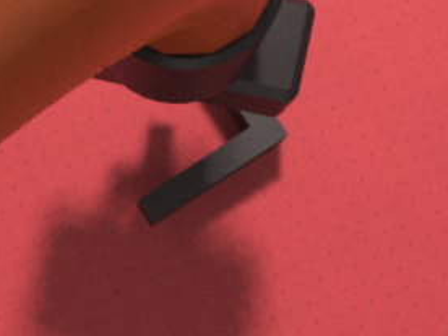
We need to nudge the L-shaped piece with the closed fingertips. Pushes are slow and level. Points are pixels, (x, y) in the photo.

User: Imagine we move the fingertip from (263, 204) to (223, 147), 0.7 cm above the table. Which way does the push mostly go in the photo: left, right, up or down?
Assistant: up

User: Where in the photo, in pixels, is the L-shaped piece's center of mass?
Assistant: (219, 140)

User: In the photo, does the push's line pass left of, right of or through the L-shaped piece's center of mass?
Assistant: Through it

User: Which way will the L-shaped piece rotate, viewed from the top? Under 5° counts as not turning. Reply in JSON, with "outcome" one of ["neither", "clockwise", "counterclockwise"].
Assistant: {"outcome": "neither"}
